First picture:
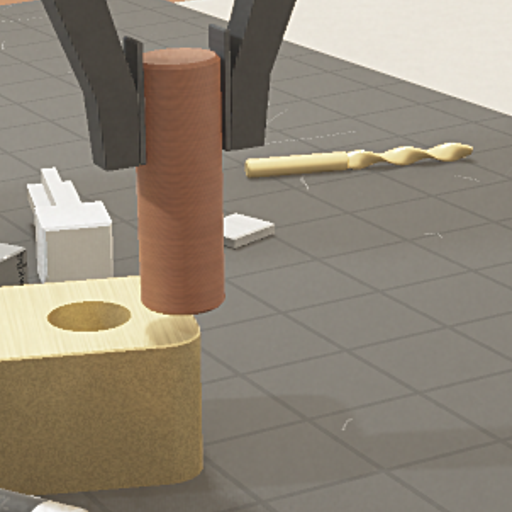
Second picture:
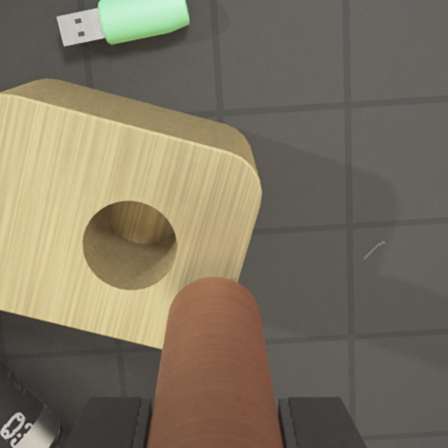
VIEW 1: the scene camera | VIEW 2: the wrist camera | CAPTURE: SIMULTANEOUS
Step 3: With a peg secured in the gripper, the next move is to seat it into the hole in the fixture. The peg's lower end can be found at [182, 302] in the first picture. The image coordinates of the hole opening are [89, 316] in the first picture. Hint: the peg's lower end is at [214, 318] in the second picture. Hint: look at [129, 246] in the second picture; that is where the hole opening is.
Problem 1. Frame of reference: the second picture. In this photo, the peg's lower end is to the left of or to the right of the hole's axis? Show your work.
Tip at [214, 318], hole at [129, 246]
Gap along the axis ≈ 5.7 mm
Pushed straight in, it lands at [214, 308]
Its miss has a component of 93.2 px to the right
Scale that way ≈ 4.06 px/mm
Offset = 93.2 / 4.06 = 23.0 mm
Answer: Right
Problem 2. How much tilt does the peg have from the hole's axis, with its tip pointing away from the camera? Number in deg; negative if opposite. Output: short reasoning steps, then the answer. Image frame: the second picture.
If it were straight, the peg would be seen about 27° from end-on
It's seen about 25° from end-on
Its tail end leans 27 - 25 = 2° nearer to the camera, so its tip points further from the camera
Answer: 2
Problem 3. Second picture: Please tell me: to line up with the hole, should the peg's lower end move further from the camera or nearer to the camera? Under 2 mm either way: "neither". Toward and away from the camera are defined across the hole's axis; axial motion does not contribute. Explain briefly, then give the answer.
The second picture: tip at [214, 318], hole at [129, 246]
The first picture: tip at [182, 302], hole at [89, 316]
Let g be the gap along the axis, d the offset away from the second picture's camera, and s the offset to the right in the second picture
s ≈ 22.9 mm
In the second picture it looks 9.4 mm out along the axis: 0.37 g + 0.91 d - 0.19 s = 9.4
In the first picture it looks 2.5 mm out along the axis: 0.93 g - 0.36 d + 0.07 s = 2.5
Solving: g = 5.9 mm, d = 12.7 mm
Answer: Nearer
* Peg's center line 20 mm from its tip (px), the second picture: [214, 360]
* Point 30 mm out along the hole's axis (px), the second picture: [109, 299]
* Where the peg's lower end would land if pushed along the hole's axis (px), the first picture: [183, 322]
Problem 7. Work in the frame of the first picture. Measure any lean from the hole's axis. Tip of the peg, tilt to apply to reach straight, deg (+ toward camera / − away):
-2°
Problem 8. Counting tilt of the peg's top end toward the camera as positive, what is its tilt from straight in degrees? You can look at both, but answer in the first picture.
-2°
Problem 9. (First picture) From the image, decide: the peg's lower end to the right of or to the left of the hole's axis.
Right
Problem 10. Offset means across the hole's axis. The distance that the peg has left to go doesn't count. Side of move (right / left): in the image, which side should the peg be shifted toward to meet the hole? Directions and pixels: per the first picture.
Left
